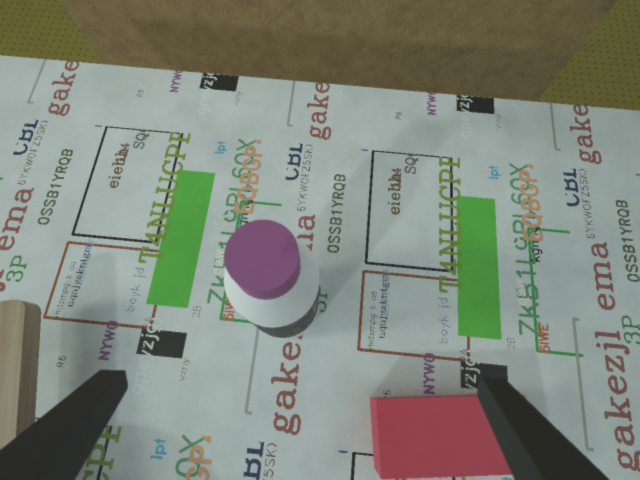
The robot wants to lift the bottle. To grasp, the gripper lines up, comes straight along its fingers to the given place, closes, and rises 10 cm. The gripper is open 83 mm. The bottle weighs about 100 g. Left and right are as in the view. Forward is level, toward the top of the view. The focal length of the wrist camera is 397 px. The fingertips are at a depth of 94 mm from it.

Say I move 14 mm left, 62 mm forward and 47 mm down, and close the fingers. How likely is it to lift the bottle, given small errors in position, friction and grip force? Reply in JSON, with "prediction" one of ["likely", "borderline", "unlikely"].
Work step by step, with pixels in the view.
Open fingertips: [169, 211] and [377, 216]
Their height above the table: 114 mm
Way in: clear.
The fingers overlap it by 8 mm from their tips.
They meet a corner or a slope.
That's too steep for friction to hold.
Answer: {"prediction": "unlikely"}

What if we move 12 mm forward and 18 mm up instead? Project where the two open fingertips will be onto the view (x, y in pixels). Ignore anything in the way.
[95, 313] and [505, 322]
